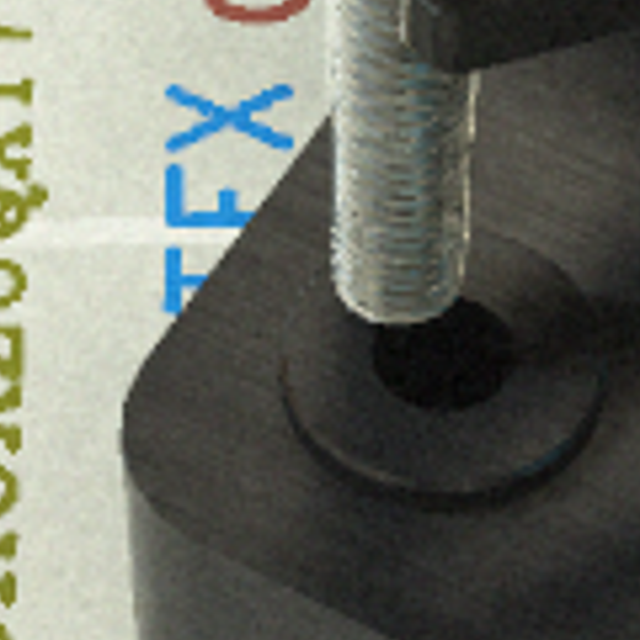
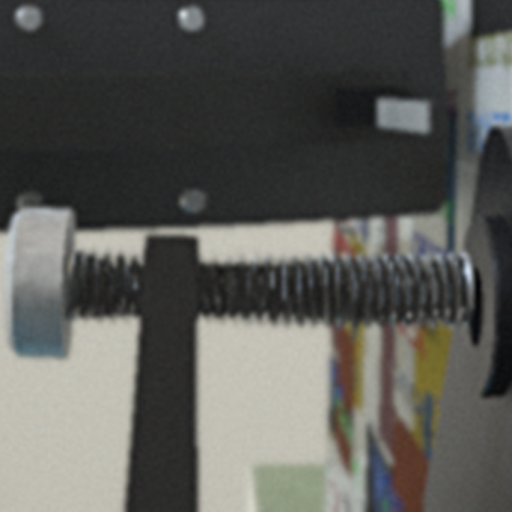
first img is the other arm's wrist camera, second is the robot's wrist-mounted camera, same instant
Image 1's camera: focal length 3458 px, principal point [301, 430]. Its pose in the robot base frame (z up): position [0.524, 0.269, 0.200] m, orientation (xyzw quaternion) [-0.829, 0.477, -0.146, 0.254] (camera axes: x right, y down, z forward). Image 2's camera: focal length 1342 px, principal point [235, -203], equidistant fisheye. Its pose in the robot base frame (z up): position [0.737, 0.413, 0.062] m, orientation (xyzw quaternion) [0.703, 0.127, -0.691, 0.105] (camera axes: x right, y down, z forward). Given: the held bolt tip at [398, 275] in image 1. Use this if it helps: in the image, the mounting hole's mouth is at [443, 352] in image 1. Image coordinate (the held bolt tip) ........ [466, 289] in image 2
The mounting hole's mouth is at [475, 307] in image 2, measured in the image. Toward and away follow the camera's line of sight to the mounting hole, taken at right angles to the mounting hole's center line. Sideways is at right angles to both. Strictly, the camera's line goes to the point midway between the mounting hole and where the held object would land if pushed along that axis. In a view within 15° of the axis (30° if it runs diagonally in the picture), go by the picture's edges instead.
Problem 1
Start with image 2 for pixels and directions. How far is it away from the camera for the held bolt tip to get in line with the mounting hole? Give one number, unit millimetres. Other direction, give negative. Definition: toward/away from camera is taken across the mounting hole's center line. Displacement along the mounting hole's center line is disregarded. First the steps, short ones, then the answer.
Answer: Image 2: tip at [466, 289], mounting hole at [475, 307]
Image 1: tip at [398, 275], mounting hole at [443, 352]
Let g be the gap along the axis, d the offset away from image 2's camera, and s the offset downward in image 2
s ≈ -1.9 mm
In image 2 it looks 0.8 mm out along the axis: 0.98 g + 0.2 d = 0.8
In image 1 it looks 4.4 mm out along the axis: 0.58 g - 0.79 d + 0.2 s = 4.4
Solving: g = 1.8 mm, d = -4.7 mm
=> 4.7

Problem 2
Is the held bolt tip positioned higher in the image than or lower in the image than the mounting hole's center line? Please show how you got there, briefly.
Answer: Tip at [466, 289], mounting hole at [475, 307]
Gap along the axis ≈ 1.8 mm
Pushed straight in, it lands at [484, 288]
Its miss has a component of 18.0 px up in the image
Scale that way ≈ 9.57 px/mm
Offset = 18.0 / 9.57 = 1.9 mm
=> higher

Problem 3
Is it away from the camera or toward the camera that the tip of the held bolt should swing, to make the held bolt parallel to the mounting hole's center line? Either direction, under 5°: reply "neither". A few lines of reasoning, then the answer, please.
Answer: If it were straight, the held bolt would be seen about 79° from end-on
It's seen about 79° from end-on
Its back end leans 79 - 79 = 0°
=> neither
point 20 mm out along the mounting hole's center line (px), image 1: [456, 140]
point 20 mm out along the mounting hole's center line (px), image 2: [282, 309]
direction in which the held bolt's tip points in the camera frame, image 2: [1.00, 0.03, 0.02]
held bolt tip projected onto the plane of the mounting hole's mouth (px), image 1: [397, 294]
